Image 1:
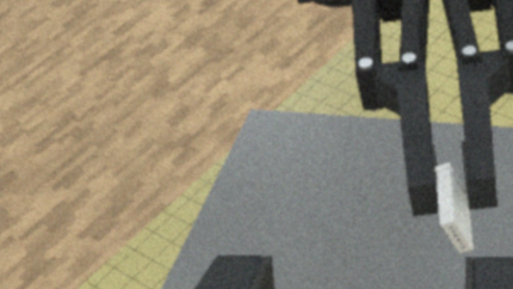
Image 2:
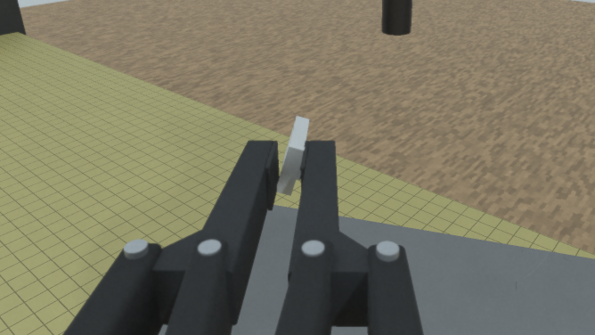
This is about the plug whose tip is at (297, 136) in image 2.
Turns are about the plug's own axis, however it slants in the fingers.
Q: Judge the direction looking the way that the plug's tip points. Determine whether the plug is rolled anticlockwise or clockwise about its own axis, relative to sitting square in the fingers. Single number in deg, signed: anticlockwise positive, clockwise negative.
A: -17
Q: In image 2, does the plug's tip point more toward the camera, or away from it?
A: away
